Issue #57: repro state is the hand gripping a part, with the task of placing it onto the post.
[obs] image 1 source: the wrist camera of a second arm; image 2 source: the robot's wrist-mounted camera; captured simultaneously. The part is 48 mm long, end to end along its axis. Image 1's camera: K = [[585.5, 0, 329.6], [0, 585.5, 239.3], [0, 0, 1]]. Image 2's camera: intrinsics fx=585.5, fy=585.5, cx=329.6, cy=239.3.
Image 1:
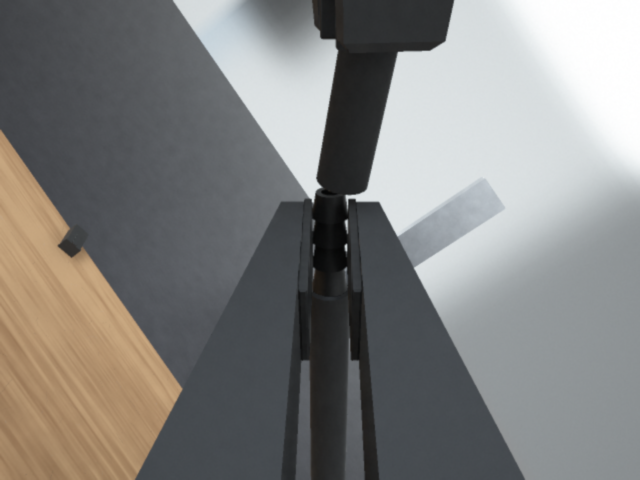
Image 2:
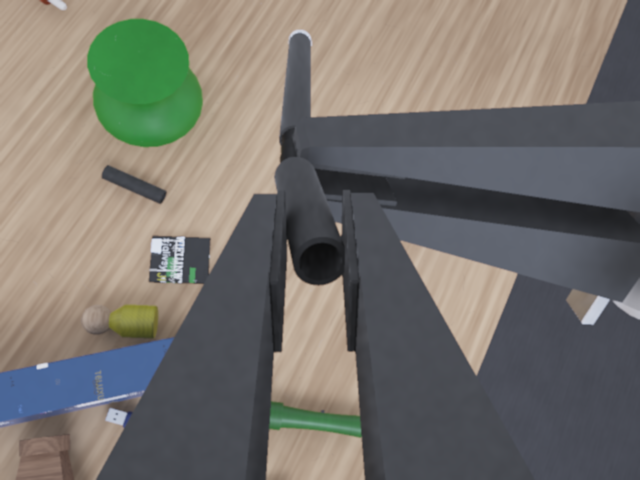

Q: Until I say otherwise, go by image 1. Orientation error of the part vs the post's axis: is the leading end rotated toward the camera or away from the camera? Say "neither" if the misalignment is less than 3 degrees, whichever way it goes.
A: away
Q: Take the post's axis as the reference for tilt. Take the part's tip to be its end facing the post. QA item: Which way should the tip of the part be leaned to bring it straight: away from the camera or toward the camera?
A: The tip should be leaned 6° toward the camera.
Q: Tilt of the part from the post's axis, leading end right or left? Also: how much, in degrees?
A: left, 9 degrees
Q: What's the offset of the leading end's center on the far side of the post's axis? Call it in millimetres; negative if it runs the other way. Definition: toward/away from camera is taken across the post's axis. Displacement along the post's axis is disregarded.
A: -0.2
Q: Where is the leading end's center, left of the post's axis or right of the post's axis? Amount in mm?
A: right, 2.5 mm
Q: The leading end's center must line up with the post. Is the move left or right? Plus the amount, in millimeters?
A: left, 2.5 mm
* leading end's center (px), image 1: [341, 183]
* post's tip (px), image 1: [330, 191]
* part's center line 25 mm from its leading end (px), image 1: [364, 70]
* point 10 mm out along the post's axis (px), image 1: [330, 148]
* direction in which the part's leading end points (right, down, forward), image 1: [-0.16, 0.83, 0.53]
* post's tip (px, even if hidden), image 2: [292, 179]
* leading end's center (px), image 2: [294, 176]
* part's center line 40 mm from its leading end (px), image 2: [315, 244]
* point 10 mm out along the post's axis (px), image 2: [291, 198]
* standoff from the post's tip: 2.2 mm
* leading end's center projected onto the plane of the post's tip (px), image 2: [295, 172]
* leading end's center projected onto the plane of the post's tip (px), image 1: [341, 192]
